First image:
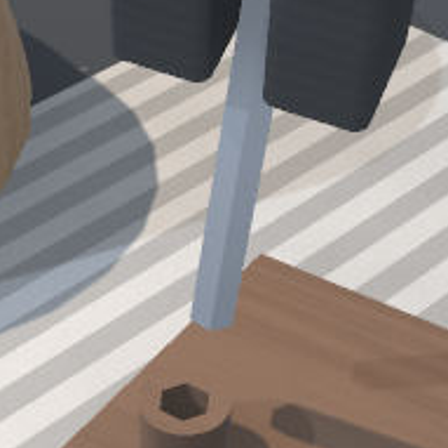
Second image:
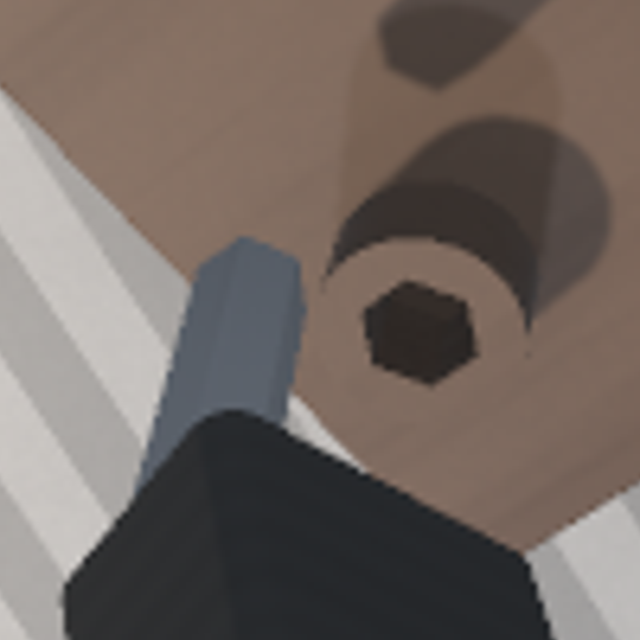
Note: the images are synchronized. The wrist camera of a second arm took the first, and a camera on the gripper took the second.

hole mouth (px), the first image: (184, 401)
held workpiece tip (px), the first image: (211, 316)
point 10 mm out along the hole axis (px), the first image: (185, 332)
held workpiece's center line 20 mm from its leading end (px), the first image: (237, 174)
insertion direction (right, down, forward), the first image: [0.04, 0.79, 0.62]
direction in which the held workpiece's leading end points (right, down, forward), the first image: [-0.06, 0.75, 0.66]
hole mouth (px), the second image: (419, 333)
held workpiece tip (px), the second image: (252, 285)
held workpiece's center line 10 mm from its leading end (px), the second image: (229, 382)
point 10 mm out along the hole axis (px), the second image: (391, 446)
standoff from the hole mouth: 5 mm
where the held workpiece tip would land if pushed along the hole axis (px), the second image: (272, 231)
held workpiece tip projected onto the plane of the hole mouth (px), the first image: (210, 352)

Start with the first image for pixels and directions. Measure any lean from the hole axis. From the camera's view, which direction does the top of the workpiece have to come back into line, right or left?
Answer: Left

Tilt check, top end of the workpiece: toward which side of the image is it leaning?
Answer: Right

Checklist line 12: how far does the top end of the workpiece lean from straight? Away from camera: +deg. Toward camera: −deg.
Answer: -3°

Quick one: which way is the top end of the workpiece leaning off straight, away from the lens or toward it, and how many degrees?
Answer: Toward the lens, 3°

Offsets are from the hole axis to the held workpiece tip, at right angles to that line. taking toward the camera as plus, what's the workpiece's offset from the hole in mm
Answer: -8 mm

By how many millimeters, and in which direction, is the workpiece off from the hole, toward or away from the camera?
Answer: 8 mm away from the camera

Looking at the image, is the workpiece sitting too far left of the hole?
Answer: No

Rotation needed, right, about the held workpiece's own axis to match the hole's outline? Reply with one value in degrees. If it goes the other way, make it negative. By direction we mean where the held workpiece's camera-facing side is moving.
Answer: 3

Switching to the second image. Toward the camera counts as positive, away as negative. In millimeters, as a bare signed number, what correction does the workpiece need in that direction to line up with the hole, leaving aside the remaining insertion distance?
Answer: -3

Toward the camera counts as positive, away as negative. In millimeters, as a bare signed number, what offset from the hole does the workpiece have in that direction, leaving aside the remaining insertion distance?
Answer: 3
